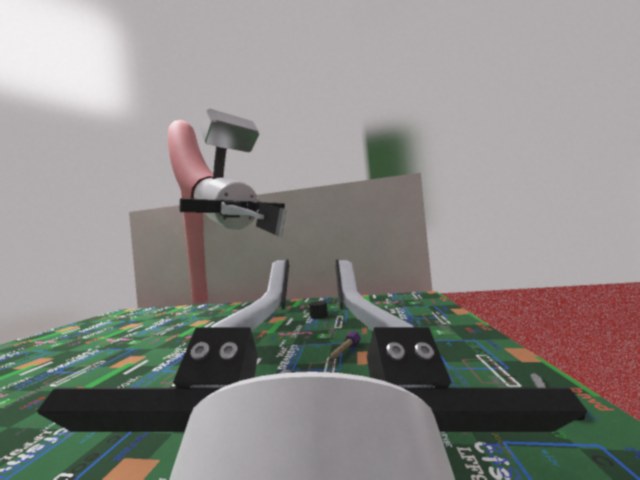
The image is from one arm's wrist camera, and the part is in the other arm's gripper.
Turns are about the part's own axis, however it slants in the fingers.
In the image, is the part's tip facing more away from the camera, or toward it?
toward
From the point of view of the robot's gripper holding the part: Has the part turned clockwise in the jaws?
no
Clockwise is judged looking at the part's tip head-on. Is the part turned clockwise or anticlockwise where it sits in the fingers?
clockwise
